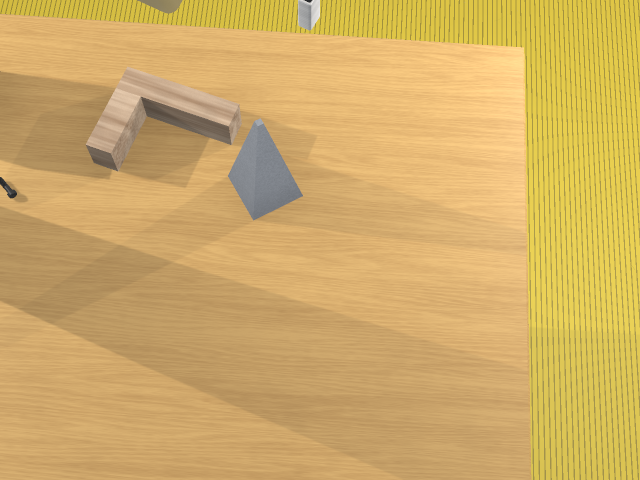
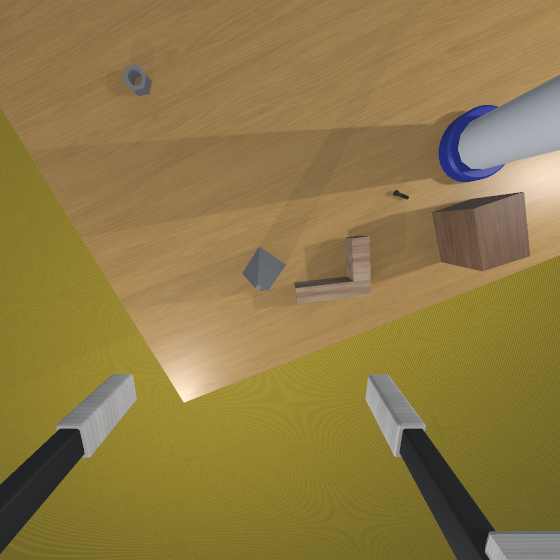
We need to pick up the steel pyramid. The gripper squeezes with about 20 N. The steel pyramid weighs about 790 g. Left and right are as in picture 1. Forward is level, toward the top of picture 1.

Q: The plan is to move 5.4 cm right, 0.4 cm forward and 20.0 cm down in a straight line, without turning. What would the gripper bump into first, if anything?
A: Nothing
